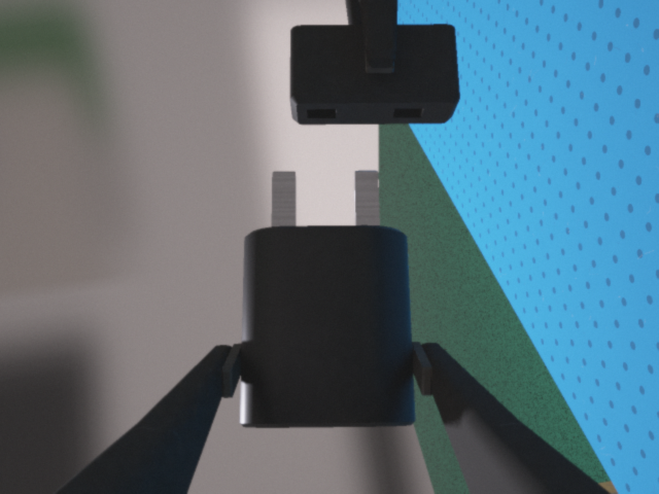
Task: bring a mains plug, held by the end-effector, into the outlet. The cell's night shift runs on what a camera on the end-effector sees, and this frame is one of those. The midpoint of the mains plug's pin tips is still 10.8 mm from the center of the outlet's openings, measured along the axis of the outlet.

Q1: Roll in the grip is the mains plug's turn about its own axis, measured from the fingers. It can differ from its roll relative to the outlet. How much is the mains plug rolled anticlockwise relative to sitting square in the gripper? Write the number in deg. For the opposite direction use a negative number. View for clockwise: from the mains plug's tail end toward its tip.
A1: 0
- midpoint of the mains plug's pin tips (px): (325, 172)
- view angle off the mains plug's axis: 68 deg
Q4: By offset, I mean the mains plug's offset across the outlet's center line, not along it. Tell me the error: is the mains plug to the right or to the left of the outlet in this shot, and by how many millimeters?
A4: To the left, 10.7 millimeters
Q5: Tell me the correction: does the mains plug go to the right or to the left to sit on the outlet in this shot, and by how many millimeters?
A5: To the right, 10.7 millimeters
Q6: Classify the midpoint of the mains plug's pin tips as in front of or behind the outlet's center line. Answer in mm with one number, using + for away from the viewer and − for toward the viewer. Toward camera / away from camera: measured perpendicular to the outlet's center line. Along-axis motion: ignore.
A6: 12.8
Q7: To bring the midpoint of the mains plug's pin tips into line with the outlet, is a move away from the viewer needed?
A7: no
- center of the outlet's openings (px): (364, 113)
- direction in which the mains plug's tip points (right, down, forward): [-0.01, -0.97, 0.25]
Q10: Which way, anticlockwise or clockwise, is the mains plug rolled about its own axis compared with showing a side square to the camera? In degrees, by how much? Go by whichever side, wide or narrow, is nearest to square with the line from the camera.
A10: 0 deg
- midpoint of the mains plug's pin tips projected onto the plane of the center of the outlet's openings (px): (324, 136)
